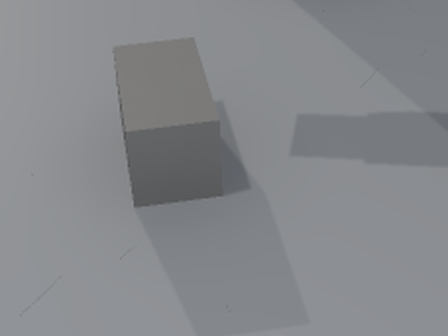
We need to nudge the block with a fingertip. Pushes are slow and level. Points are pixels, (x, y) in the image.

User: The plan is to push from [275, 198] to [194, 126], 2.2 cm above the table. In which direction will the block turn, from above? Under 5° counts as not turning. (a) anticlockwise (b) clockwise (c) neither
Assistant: c
